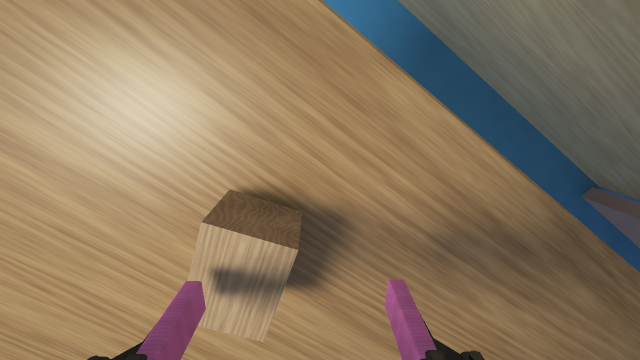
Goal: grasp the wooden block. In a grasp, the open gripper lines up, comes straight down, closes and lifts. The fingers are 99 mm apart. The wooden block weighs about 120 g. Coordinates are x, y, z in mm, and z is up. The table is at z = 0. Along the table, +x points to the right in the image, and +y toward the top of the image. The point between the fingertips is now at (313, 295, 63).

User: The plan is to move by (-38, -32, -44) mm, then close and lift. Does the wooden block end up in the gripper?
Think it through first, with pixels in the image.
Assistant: Open fingertips: (181, 288) and (317, 287)
Their height above the table: 19 mm
Way in: clear.
The fingers overlap it by 32 mm from their tips.
Width at the pads: 58 mm
Once gripped, the pads press on it about 10° from head-on.
Weight: about 120 g
Center of mass: (245, 261), 30 mm horizontally from the middle of where it's gripped
The pads can hold that.
Answer: Yes.

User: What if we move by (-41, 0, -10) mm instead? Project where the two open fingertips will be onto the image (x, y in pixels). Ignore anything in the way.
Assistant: (139, 284) and (312, 282)

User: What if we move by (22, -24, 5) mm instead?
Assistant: (246, 337) and (424, 334)
